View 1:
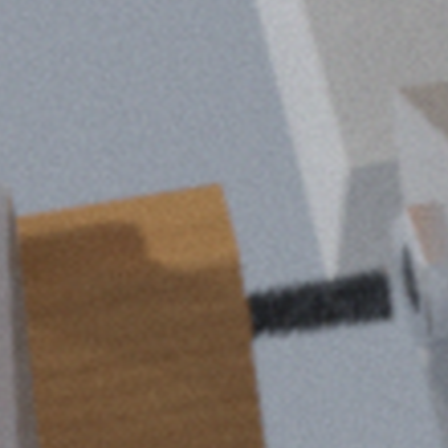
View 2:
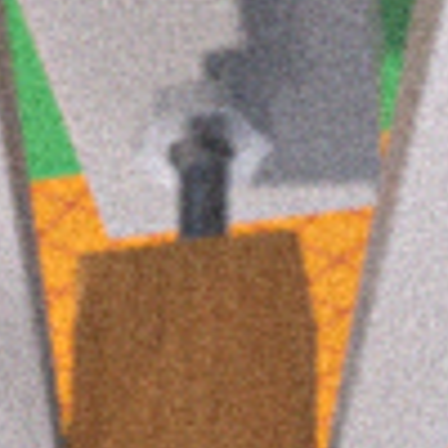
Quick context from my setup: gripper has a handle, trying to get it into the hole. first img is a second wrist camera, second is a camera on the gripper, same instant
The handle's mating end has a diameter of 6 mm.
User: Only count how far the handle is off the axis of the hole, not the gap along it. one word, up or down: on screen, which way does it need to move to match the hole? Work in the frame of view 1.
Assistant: up

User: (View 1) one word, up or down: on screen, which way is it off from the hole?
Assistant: down

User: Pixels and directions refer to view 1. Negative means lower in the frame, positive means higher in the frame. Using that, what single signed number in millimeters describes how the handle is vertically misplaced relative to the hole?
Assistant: -1.1 mm

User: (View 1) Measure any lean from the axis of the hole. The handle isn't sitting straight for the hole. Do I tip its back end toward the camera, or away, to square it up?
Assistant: Toward

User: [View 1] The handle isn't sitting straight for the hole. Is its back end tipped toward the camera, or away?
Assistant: Away
